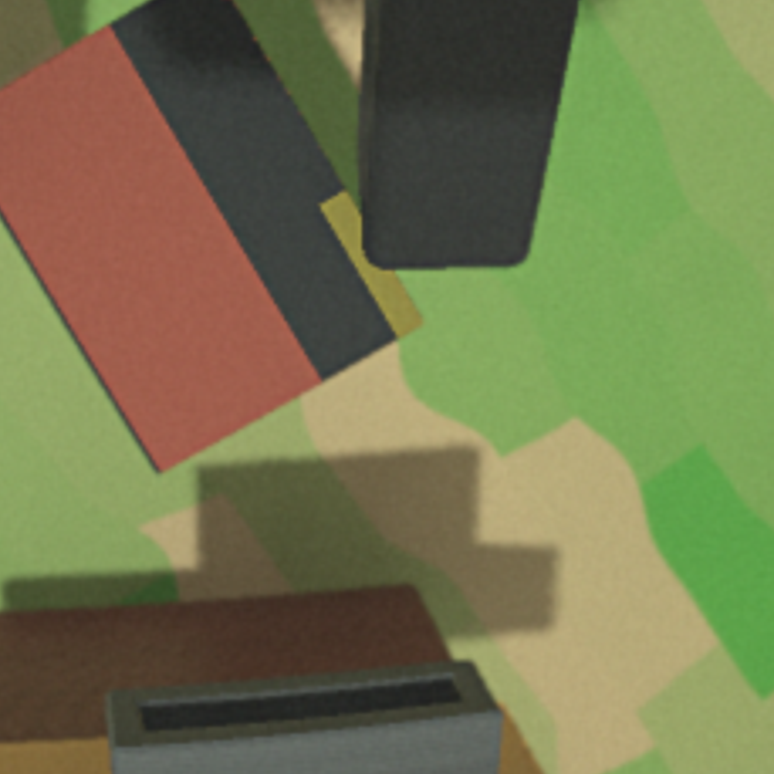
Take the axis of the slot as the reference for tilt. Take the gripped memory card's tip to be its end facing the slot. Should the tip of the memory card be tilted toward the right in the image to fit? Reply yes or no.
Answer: no
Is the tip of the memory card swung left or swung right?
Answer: It's swung right.
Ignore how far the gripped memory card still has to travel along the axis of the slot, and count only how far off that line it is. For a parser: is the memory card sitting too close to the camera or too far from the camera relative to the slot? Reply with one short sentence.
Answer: It is too far from the camera.
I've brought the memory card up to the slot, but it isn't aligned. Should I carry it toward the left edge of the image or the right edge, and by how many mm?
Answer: The right edge, 0.9 mm
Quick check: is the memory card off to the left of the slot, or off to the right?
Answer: It's off to the left.
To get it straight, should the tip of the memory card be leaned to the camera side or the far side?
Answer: Lean it 7.8° to the far side.
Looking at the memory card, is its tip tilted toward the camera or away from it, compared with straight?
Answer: toward
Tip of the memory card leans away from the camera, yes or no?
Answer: No
